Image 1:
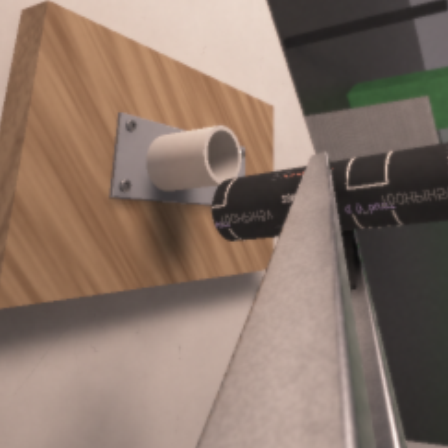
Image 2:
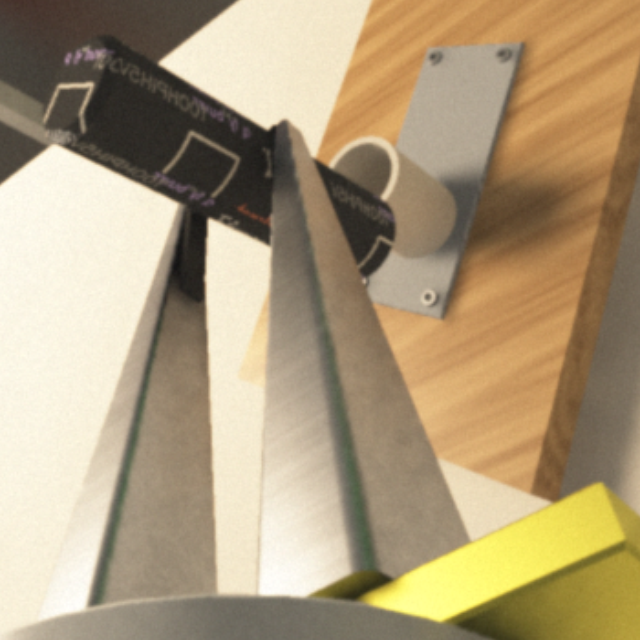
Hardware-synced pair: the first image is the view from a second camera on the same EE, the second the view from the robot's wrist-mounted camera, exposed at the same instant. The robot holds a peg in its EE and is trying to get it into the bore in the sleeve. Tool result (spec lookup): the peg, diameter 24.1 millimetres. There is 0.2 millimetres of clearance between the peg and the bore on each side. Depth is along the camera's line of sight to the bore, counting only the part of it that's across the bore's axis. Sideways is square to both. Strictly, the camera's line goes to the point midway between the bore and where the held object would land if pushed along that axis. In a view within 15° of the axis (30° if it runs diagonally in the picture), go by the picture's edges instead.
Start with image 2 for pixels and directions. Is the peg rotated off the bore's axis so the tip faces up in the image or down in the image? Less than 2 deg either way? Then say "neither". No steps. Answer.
up
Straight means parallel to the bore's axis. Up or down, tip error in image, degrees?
Up 3°
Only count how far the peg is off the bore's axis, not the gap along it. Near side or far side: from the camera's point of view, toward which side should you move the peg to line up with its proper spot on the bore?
Far side
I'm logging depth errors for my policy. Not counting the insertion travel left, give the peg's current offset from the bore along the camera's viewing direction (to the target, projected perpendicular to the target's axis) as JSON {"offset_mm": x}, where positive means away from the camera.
{"offset_mm": -35.9}
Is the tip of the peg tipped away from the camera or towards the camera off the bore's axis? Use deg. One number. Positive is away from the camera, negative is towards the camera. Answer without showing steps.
-1
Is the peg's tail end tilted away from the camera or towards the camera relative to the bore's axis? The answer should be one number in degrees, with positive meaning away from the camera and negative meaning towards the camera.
1
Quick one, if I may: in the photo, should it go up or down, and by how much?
Up, 14.4 mm
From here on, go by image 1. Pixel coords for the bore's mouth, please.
(223, 154)
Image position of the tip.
(228, 209)
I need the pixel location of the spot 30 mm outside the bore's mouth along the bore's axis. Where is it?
(276, 147)
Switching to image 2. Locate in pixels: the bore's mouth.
(358, 177)
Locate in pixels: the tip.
(362, 240)
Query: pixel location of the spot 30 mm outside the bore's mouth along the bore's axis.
(300, 136)
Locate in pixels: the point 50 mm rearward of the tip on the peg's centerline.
(227, 167)
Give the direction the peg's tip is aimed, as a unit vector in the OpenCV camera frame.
[0.70, 0.40, 0.59]
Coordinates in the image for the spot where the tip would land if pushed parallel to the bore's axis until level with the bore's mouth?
(409, 269)
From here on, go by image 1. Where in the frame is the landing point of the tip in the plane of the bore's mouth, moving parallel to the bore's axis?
(182, 213)
